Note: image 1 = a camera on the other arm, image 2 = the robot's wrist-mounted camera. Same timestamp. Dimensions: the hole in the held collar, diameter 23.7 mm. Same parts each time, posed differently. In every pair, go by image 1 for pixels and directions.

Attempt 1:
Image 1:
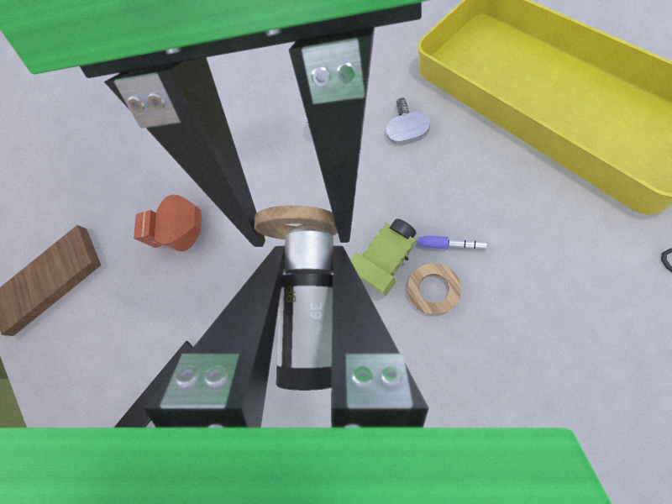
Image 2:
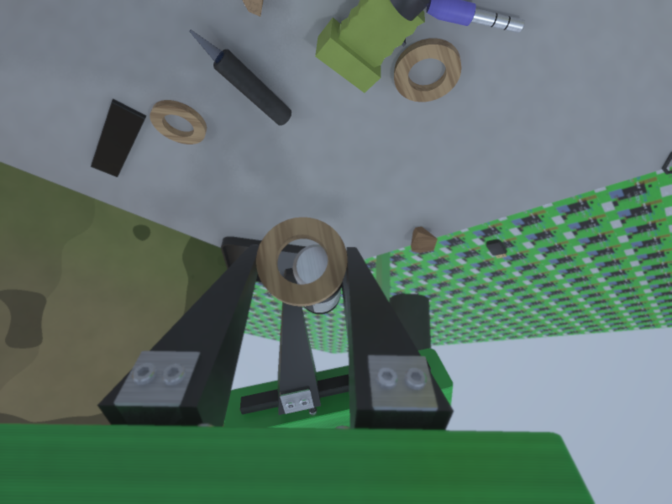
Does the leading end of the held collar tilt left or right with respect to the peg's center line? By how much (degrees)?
0°
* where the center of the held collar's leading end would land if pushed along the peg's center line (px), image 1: (297, 234)
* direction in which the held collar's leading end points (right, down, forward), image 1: [0.00, 0.98, -0.21]

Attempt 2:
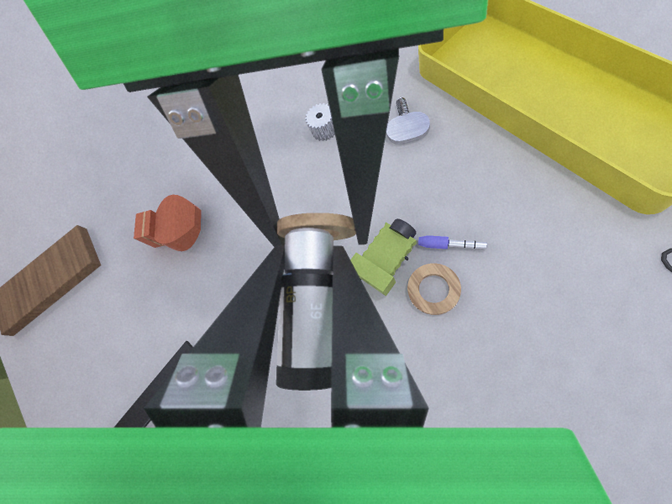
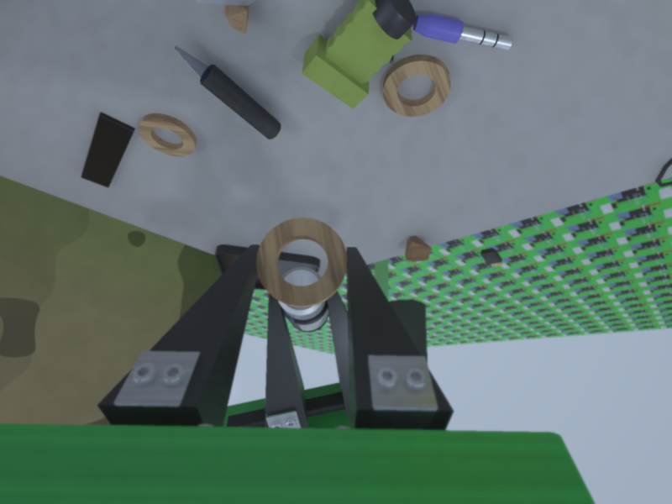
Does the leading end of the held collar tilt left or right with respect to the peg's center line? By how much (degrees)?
right, 1°
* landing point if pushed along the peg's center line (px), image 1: (317, 239)
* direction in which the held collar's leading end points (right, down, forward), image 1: [0.02, 0.99, -0.15]

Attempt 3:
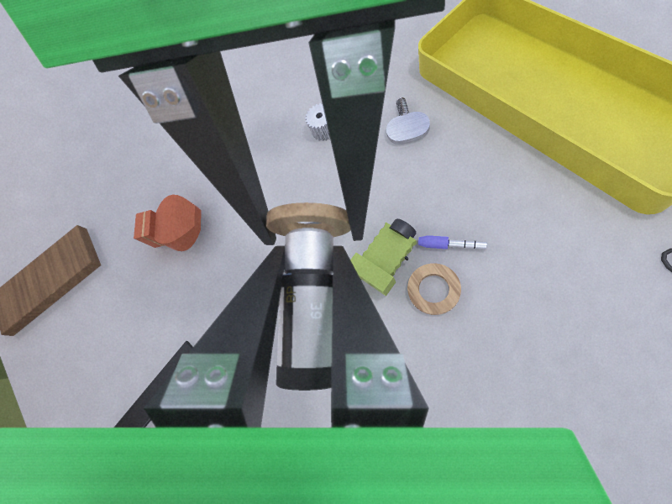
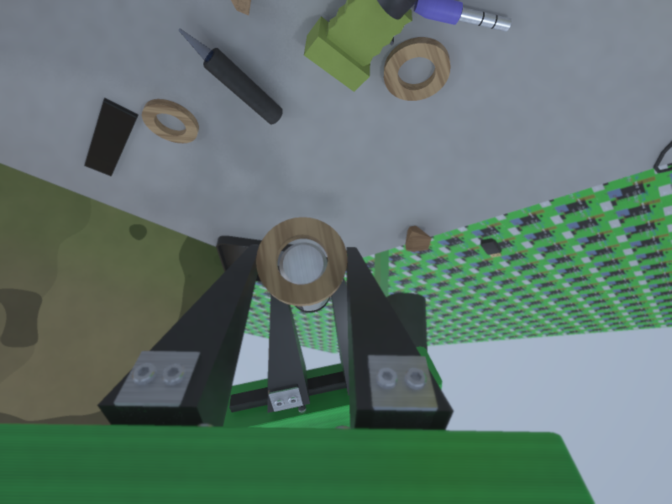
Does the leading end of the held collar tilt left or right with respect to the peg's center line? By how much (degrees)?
0°
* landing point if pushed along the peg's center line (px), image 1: (309, 233)
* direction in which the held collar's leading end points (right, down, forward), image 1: [0.00, 0.98, -0.21]

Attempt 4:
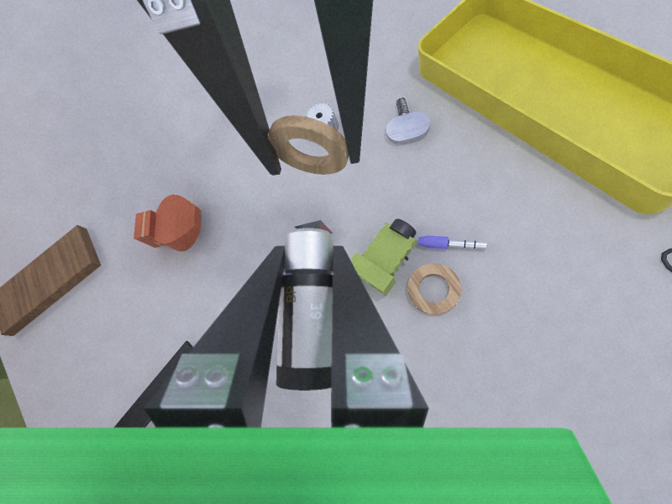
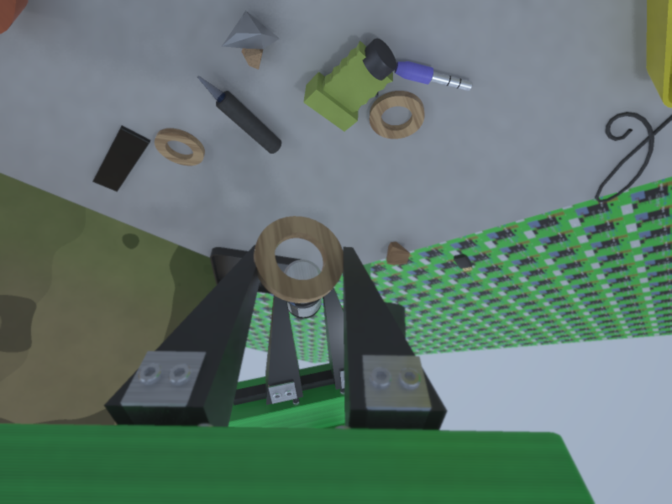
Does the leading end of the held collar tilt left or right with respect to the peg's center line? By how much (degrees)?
left, 14°
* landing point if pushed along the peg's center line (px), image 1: (305, 231)
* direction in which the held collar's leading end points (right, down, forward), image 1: [-0.23, 0.94, -0.26]

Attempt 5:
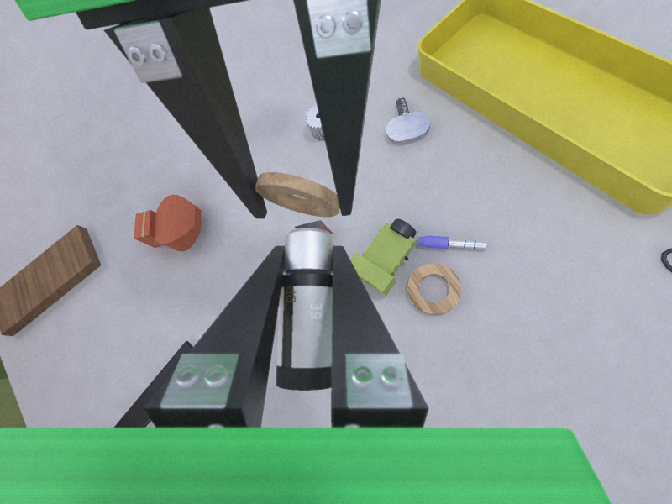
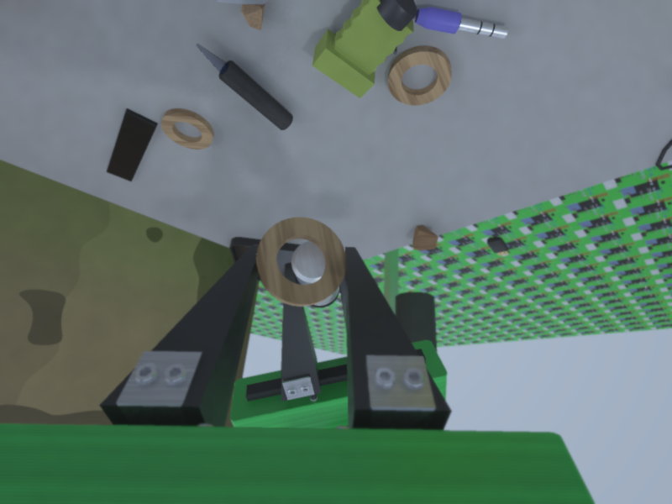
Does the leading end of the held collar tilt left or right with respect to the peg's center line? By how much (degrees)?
left, 14°
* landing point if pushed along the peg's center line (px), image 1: (296, 231)
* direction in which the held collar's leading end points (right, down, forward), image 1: [-0.26, 0.96, -0.14]

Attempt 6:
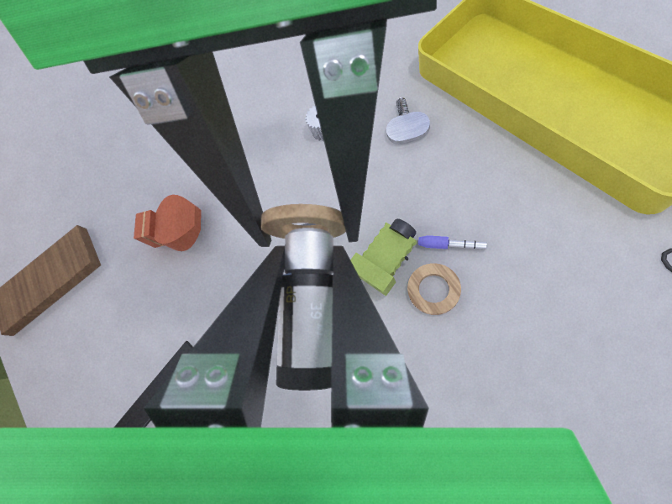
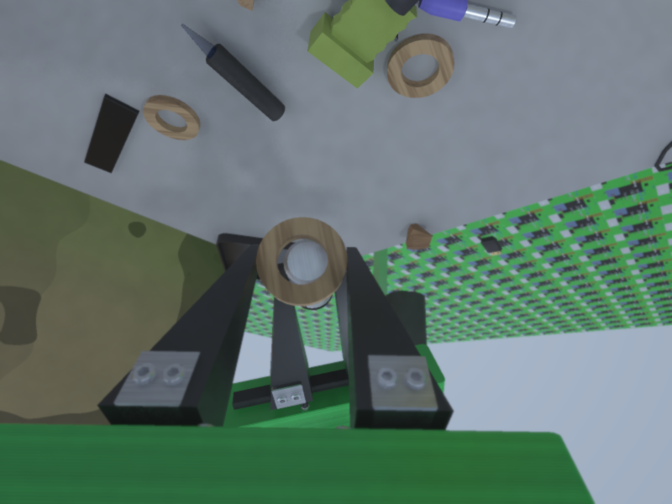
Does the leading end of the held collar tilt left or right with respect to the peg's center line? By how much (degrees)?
0°
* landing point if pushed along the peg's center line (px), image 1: (304, 233)
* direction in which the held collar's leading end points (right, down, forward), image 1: [0.00, 0.98, -0.21]
